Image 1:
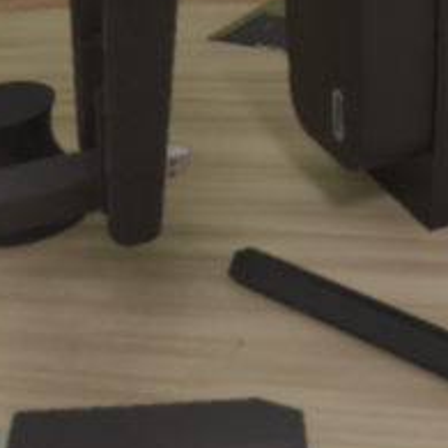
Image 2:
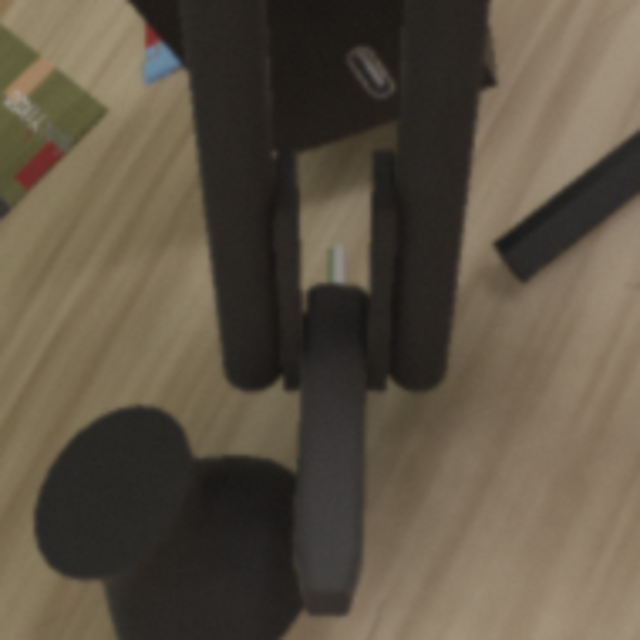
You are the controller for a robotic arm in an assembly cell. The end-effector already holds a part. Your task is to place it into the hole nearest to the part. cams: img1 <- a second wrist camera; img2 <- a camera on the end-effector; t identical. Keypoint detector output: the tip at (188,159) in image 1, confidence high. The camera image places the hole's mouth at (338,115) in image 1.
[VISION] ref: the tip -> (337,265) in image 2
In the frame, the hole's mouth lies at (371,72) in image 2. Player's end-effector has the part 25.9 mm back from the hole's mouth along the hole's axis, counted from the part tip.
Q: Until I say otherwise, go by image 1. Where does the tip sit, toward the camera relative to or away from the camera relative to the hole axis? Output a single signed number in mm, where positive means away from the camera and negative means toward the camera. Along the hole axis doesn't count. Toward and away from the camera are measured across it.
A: 10.5

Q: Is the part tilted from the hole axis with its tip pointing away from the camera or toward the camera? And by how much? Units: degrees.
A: toward, 1°

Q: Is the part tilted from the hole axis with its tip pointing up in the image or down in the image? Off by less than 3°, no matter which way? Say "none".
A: none

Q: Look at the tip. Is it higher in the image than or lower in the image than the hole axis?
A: lower

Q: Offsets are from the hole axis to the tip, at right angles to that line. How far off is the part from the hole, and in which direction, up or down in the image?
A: 1.8 mm down

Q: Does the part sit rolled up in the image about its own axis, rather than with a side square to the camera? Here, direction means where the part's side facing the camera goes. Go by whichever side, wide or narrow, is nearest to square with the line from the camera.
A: yes

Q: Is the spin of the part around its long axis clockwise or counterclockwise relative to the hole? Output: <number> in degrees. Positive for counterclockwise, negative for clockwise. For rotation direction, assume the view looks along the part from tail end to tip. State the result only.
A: -27
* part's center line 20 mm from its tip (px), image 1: (80,183)
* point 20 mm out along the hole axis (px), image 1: (233,138)
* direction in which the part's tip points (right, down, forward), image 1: [0.97, -0.24, 0.10]
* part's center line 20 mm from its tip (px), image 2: (333,397)
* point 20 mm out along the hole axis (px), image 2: (374,180)
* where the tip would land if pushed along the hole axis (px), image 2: (337,123)
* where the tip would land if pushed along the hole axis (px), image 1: (318,130)

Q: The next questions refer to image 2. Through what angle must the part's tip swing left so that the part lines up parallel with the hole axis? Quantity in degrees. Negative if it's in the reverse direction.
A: 1
